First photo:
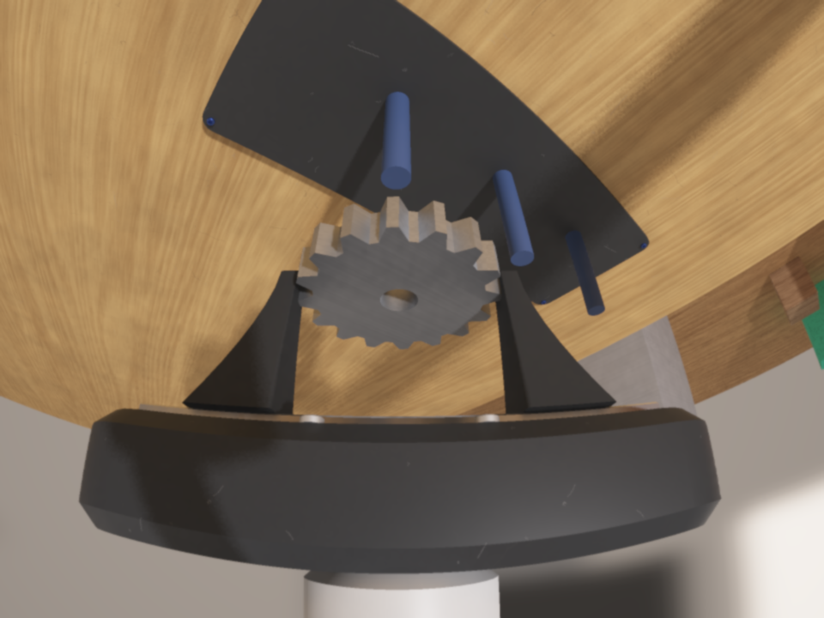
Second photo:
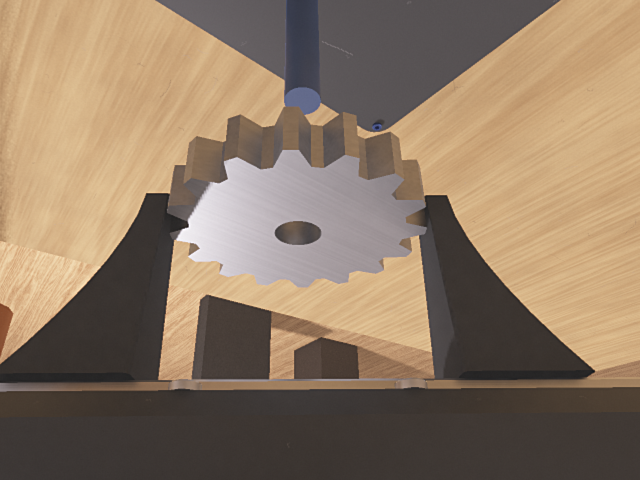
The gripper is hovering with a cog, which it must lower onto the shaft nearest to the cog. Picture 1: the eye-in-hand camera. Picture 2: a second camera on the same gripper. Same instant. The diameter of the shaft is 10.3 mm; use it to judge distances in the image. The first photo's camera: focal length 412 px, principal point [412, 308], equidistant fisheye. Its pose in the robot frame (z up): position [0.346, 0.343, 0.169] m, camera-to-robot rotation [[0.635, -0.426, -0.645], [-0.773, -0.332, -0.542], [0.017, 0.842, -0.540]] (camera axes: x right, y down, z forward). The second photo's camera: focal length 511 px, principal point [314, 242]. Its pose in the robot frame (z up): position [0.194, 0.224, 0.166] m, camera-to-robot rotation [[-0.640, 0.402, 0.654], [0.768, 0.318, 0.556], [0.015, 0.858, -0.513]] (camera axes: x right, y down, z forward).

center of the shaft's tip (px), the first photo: [396, 178]
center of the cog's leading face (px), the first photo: [399, 271]
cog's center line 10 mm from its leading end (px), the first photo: [399, 299]
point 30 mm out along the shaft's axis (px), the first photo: [395, 243]
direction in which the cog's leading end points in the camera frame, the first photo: [-0.02, -0.83, 0.55]
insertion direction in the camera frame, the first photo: [-0.02, -0.84, 0.54]
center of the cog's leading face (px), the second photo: [298, 195]
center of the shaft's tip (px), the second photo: [302, 101]
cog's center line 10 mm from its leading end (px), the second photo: [298, 231]
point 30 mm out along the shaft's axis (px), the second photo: [302, 187]
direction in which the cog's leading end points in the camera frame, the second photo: [-0.01, -0.87, 0.50]
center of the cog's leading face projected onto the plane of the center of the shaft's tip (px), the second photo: [298, 86]
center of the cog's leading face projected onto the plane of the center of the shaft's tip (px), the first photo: [399, 189]
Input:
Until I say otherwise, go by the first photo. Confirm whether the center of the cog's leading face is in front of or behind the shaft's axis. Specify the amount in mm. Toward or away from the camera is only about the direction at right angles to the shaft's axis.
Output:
behind, 5.3 mm
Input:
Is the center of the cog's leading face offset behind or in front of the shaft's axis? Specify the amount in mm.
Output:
behind, 5.3 mm
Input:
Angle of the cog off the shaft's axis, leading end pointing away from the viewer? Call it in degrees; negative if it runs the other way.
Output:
1
